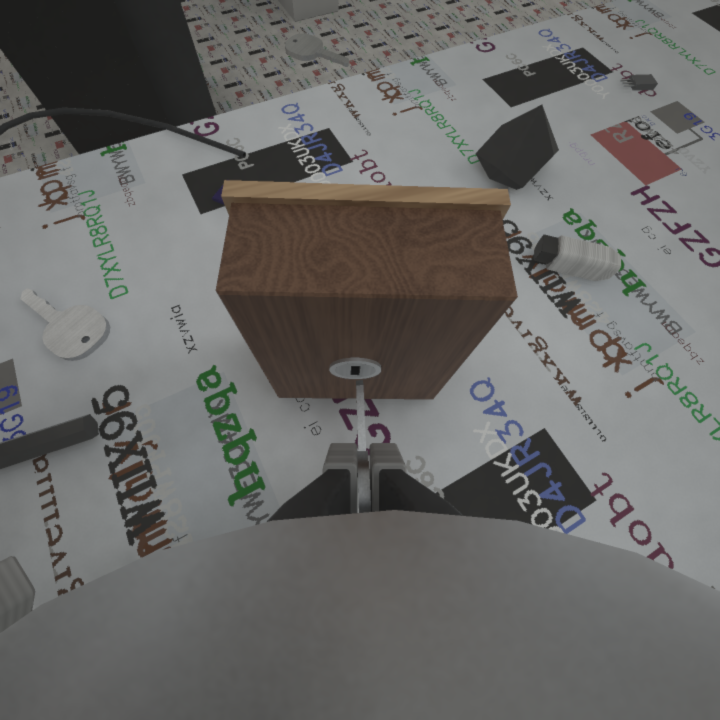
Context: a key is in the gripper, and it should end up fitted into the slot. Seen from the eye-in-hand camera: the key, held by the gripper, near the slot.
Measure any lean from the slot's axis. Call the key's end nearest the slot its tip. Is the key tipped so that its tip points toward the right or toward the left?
Its tip points toward the left.
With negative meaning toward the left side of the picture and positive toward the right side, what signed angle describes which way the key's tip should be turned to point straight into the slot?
+2°
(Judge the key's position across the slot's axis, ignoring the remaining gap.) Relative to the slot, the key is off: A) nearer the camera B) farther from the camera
B
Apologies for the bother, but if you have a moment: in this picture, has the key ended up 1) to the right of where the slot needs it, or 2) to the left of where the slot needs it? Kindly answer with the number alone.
1
